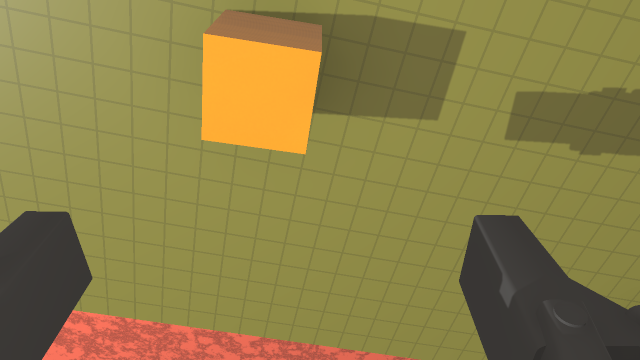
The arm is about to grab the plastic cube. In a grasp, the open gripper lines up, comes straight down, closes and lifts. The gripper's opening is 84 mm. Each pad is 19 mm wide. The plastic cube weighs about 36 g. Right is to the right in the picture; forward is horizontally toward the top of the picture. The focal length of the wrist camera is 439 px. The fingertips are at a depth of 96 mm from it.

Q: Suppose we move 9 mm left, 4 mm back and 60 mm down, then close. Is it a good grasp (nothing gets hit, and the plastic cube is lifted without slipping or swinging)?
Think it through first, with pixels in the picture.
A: Open fingertips: [141, 138] and [389, 140]
Their height above the table: 29 mm
Way in: clear.
The fingers overlap it by 5 mm from their tips.
Width at the pads: 34 mm
Once gripped, the pads press on it head-on.
Weight: about 36 g
Center of mass: [264, 79], 14 mm horizontally from the middle of where it's gripped
The pads can hold that.
Answer: Yes.

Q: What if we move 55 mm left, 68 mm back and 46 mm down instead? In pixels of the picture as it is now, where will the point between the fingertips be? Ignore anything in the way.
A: [152, 303]

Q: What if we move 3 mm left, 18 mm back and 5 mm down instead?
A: [269, 290]
